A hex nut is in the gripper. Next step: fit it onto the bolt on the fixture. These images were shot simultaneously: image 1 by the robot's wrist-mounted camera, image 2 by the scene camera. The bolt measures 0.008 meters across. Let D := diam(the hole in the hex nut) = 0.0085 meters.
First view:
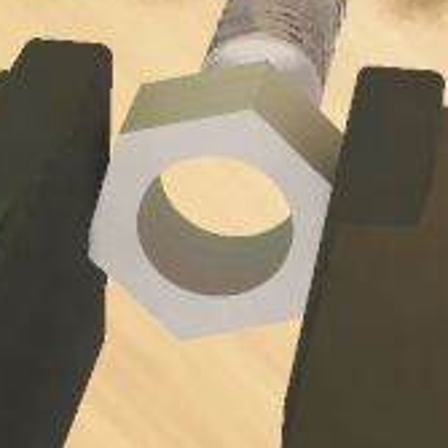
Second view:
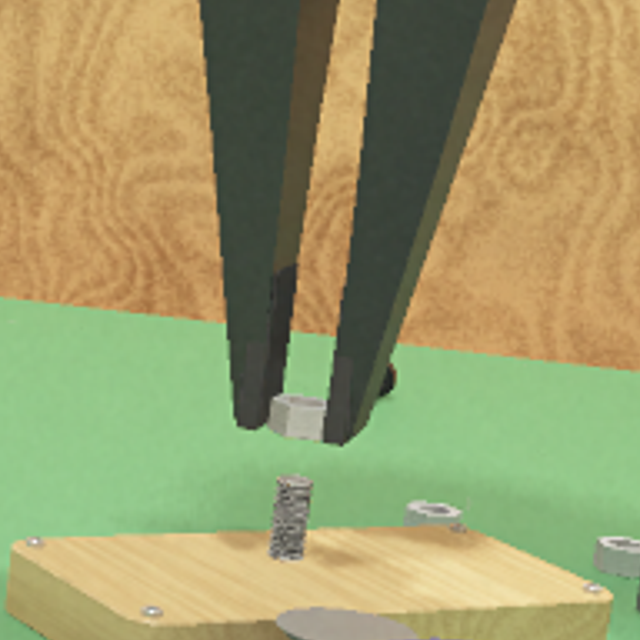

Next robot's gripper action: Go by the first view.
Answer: It's lined up and straight, so push it straight on.
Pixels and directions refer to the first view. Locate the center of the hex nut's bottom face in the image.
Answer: (233, 169)
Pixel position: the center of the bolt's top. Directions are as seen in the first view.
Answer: (258, 93)
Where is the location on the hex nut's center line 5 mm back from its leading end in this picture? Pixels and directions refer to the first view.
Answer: (220, 211)
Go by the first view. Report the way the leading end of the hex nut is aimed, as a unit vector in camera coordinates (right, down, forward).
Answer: [0.00, -0.30, 0.95]
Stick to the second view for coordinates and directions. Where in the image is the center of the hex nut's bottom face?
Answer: (301, 433)
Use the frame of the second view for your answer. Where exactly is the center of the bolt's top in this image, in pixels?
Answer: (295, 479)
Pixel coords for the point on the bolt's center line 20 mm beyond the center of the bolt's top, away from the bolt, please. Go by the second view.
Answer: (307, 386)
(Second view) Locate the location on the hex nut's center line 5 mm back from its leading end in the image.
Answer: (304, 410)
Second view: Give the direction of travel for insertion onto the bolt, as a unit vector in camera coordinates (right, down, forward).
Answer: [-0.12, 0.97, 0.20]
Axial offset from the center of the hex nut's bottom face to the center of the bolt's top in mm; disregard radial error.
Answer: 10 mm
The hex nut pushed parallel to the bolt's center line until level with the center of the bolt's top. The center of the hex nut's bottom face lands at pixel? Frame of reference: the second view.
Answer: (295, 479)
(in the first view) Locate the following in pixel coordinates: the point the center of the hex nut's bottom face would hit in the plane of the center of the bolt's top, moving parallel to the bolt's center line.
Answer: (258, 96)
